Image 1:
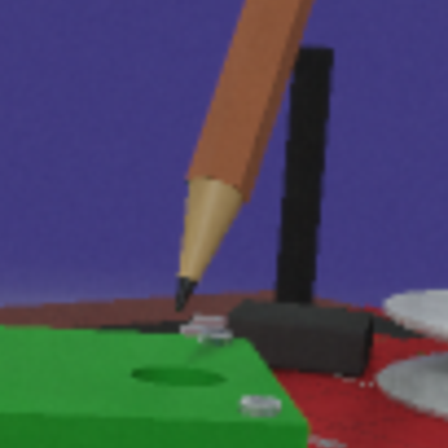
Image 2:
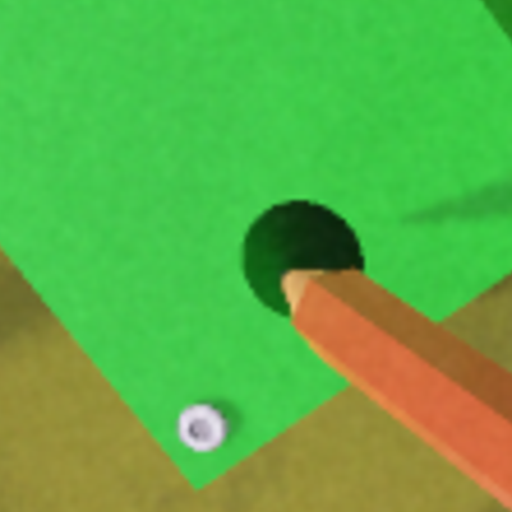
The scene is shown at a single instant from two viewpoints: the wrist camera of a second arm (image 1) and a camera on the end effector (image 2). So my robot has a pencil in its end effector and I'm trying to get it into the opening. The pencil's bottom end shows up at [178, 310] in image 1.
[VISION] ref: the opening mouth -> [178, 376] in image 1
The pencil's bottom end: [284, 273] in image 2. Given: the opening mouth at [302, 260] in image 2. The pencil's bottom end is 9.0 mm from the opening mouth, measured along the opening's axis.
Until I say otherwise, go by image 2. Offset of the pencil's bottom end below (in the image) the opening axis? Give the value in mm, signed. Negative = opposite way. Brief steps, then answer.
Leading end at [284, 273], opening at [302, 260]
Gap along the axis ≈ 9.0 mm
Pushed straight in, it lands at [303, 253]
Its miss has a component of 7.4 px toward the top of the picture
Scale that way ≈ 9.13 px/mm
Offset = 7.4 / 9.13 = 0.8 mm
So: -0.8

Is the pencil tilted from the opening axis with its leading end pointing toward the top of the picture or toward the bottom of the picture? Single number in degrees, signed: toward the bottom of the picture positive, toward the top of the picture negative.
0

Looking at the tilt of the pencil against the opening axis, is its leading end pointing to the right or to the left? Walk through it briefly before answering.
Leading end at [284, 273]
50 mm back along its center line: [449, 395]
If it were straight, that would be at [147, 415]
The difference has a component of 285.5 px to the right
At about 11.6 px/mm, that's 285.5 / 11.6 = 24.6 mm
Its back end leans asin(24.6 / 50) = 29° that way, so its leading end points to the left
So: left
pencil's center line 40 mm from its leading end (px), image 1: [261, 56]
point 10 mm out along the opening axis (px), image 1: [183, 304]
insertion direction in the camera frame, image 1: [-0.08, 0.97, 0.21]
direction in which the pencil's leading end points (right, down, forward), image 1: [-0.28, 0.93, -0.26]
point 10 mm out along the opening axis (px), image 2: [280, 283]
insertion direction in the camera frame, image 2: [0.00, -0.28, 0.96]
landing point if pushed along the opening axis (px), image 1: [173, 375]
